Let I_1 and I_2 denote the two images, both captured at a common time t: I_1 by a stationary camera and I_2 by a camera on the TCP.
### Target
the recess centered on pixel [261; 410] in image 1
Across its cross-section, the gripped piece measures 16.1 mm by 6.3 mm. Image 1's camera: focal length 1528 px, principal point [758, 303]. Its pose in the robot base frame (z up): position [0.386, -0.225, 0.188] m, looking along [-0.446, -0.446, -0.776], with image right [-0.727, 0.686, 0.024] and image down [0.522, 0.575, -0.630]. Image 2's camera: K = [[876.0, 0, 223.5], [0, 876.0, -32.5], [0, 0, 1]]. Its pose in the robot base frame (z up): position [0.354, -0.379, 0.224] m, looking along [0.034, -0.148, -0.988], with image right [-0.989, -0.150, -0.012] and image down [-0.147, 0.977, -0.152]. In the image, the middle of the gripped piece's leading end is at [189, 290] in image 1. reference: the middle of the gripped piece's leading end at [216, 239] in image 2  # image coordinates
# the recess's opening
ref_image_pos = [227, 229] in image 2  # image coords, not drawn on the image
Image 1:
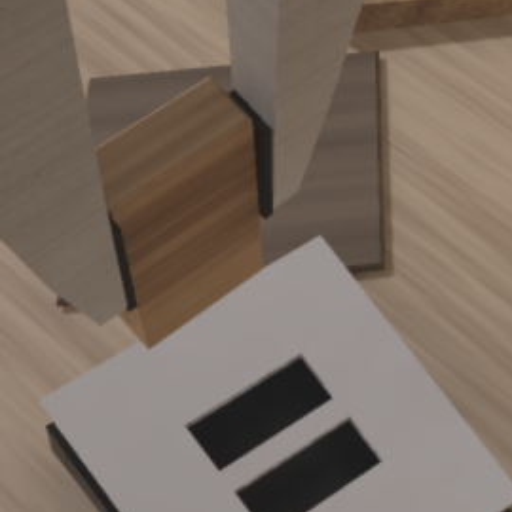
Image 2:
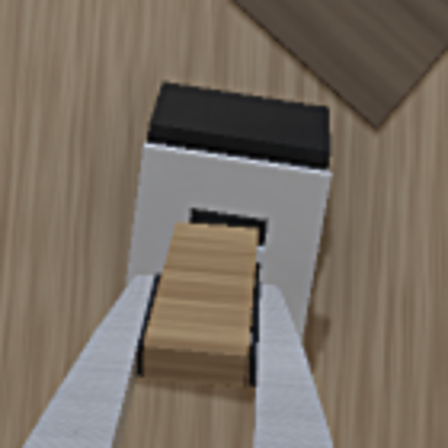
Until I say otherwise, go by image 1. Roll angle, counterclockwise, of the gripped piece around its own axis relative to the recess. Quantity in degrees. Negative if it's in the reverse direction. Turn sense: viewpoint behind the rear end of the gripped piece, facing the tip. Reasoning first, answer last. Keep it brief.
Across its tip, its midline runs from [134, 329] to [243, 253]
Matched to the recess, that would run from [131, 325] to [246, 257]
So it's rolled about 5° counterclockwise
Answer: +5

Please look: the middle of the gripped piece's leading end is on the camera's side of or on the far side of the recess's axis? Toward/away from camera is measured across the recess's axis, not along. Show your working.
Image 1: tip at [189, 290], recess at [261, 410]
Image 2: tip at [216, 239], recess at [227, 229]
Let g be the gap along the axis, d the offset away from image 1's camera, and s the offset to the right in image 1
s ≈ -7.0 mm
In image 1 it looks 14.7 mm out along the axis: 0.31 g + 0.95 d + 0.05 s = 14.7
In image 2 it looks 2.1 mm out along the axis: 0.49 g - 0.75 d + 0.44 s = 2.1
Solving: g = 23.2 mm, d = 8.3 mm
Answer: Far side

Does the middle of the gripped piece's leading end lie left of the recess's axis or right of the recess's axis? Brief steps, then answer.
Tip at [189, 290], recess at [261, 410]
Gap along the axis ≈ 23.1 mm
Pushed straight in, it lands at [199, 357]
Its miss has a component of 56.1 px left
Scale that way ≈ 8.05 px/mm
Offset = 56.1 / 8.05 = 7.0 mm
Answer: Left
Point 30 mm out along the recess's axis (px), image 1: [257, 328]
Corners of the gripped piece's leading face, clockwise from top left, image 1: [119, 312], [228, 237], [257, 269], [149, 346]
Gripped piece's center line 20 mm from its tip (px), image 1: [176, 219]
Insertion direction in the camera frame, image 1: [-0.27, 0.37, 0.89]
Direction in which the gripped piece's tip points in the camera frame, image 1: [-0.26, 0.37, 0.89]
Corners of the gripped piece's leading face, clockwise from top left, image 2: [178, 223], [256, 229], [254, 255], [177, 248]
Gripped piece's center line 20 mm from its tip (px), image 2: [206, 298]
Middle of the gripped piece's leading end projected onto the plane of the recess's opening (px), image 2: [224, 184]

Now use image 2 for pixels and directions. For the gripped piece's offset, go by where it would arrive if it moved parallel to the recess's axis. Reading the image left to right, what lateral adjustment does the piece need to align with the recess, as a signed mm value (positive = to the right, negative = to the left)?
+2.0 mm

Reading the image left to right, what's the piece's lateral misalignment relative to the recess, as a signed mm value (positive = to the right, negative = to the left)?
-2.0 mm
